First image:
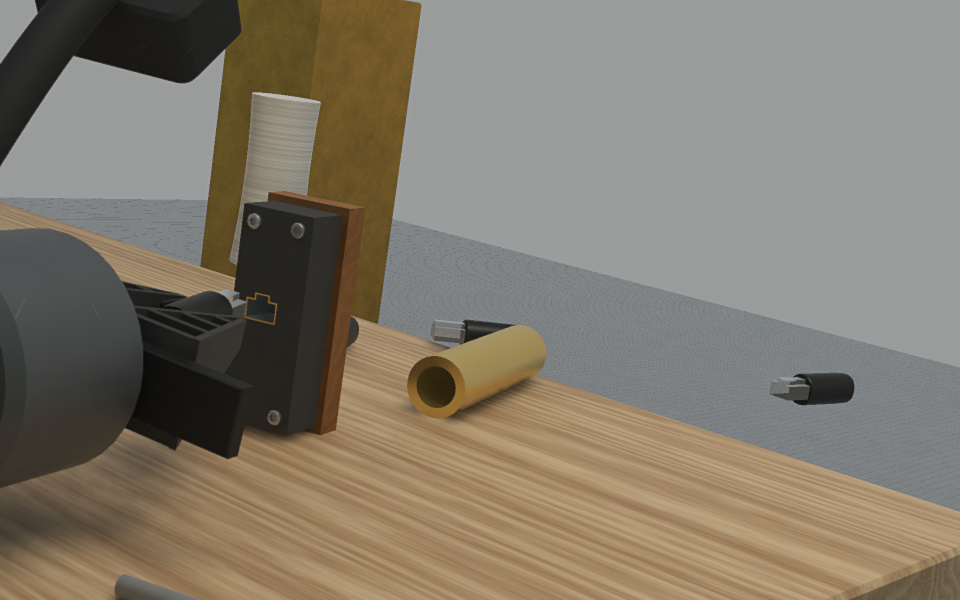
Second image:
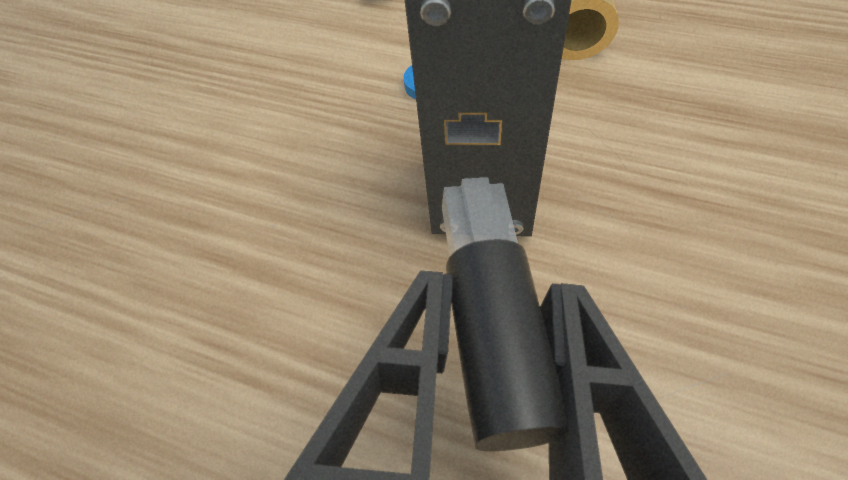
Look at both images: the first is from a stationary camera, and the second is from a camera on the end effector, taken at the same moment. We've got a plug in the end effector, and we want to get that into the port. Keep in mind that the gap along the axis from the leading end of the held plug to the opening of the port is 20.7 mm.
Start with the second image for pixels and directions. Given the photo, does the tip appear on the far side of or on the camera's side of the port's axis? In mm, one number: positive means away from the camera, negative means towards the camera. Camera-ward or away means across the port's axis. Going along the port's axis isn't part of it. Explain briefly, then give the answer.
The second image: tip at [471, 194], port at [472, 132]
The first image: tip at [230, 306], port at [260, 310]
Let g be the gap along the axis, d the offset away from the second image's camera, and s the offset to the right in the second image
s ≈ 0.3 mm
In the second image it looks 12.1 mm out along the axis: 0.72 g + 0.7 d = 12.1
In the first image it looks -3.5 mm across the axis (down is positive): 0.92 d + 0.39 s = -3.5
Solving: g = 20.6 mm, d = -3.9 mm
So: -3.9
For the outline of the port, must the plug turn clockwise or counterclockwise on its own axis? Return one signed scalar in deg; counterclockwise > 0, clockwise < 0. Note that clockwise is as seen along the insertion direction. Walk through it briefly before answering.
Across its tip, its midline runs from [442, 196] to [500, 192]
Matched to the port, that would run from [442, 198] to [500, 190]
So it's rolled about 7° clockwise
So: 7
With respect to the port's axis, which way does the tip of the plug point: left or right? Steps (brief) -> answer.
Tip at [471, 194]
30 mm back along its center line: [500, 336]
If it were straight, that would be at [465, 336]
The difference has a component of 35.0 px right
At about 5.99 px/mm, that's 35.0 / 5.99 = 5.8 mm
Its back end leans asin(5.8 / 30) = 11° that way, so its tip points left
So: left
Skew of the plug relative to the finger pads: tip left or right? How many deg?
left, 11°
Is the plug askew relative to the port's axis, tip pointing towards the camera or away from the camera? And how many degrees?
towards, 1°
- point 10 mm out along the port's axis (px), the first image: [245, 313]
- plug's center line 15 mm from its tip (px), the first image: [212, 313]
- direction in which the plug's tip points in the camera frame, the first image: [0.24, -0.15, 0.96]
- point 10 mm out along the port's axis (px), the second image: [471, 166]
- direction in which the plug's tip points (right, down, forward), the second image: [-0.11, -0.83, 0.54]
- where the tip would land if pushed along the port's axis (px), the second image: [474, 119]
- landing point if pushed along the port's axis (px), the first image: [263, 300]
